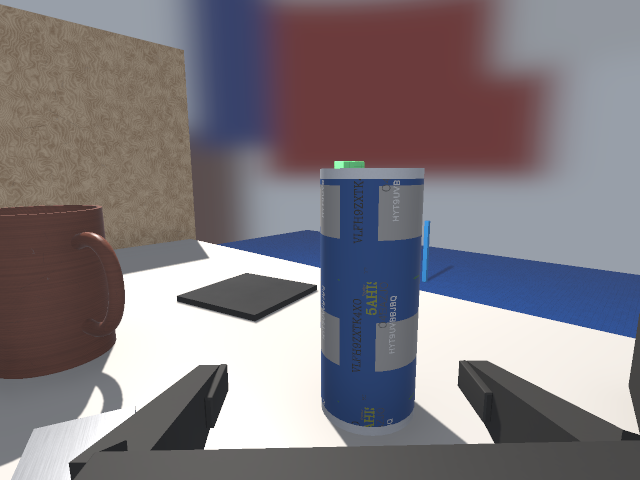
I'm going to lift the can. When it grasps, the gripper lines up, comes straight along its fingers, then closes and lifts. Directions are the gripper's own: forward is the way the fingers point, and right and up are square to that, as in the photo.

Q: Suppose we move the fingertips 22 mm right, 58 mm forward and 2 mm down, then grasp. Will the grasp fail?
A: Yes.

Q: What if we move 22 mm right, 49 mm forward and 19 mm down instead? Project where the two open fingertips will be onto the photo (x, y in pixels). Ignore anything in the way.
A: (300, 356) and (461, 354)
